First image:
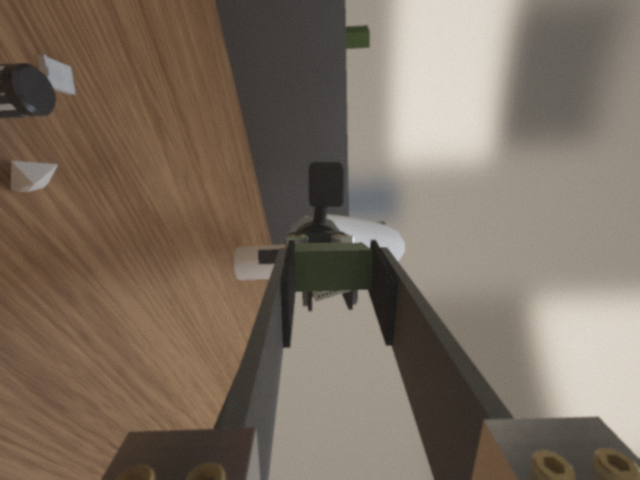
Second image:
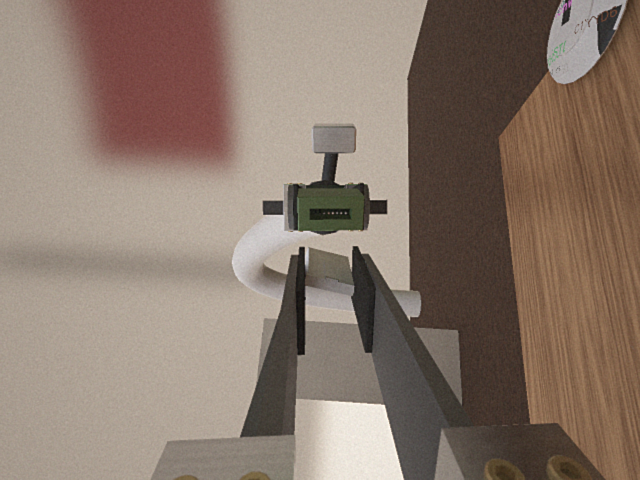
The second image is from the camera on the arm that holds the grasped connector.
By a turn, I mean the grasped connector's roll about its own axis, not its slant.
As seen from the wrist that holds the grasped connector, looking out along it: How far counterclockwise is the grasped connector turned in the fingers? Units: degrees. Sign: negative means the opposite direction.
-16.4
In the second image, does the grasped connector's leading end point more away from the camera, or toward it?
away
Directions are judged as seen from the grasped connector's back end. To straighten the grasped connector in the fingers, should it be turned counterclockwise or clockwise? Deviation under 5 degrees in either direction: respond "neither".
counterclockwise
